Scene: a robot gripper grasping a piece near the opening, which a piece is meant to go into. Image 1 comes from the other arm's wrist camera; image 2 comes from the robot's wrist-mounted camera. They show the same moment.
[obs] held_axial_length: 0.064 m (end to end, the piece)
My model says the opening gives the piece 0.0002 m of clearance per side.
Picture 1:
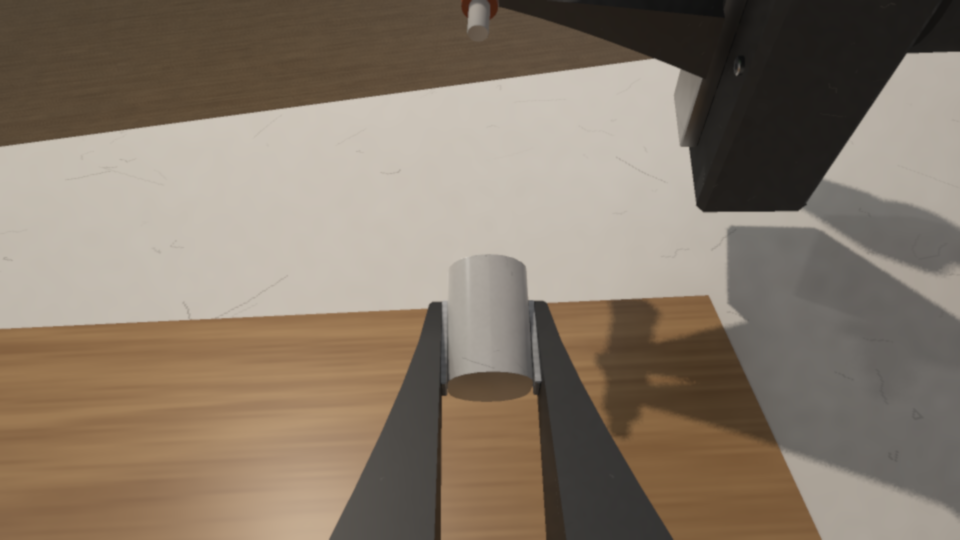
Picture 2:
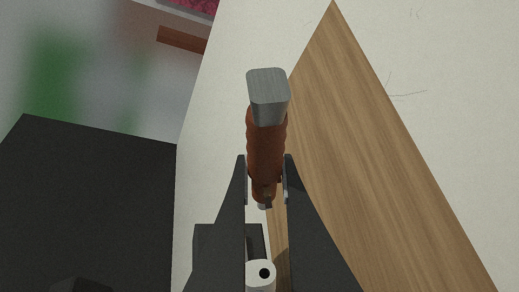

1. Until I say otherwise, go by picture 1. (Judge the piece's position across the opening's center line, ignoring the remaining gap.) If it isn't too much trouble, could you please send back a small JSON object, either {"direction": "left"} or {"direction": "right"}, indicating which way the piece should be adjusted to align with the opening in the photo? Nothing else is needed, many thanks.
{"direction": "right"}

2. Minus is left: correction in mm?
1 mm

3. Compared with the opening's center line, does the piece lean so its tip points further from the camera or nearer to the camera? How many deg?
Nearer, 1 degree

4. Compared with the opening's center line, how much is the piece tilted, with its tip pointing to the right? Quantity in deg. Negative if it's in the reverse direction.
-4

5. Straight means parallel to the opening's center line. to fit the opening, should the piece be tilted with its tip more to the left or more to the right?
right
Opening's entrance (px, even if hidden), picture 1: [490, 284]
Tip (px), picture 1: [477, 33]
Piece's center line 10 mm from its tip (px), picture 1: [479, 5]
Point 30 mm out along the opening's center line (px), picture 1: [487, 161]
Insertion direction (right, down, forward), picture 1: [0.01, 0.90, -0.43]
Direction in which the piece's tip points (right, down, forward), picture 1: [-0.05, 0.89, -0.45]
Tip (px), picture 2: [263, 204]
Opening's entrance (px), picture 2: [264, 273]
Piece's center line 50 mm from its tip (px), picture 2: [266, 121]
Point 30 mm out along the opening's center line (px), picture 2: [263, 249]
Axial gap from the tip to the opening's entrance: 69 mm
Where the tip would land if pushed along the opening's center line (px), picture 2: [264, 270]
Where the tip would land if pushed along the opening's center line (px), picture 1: [483, 285]
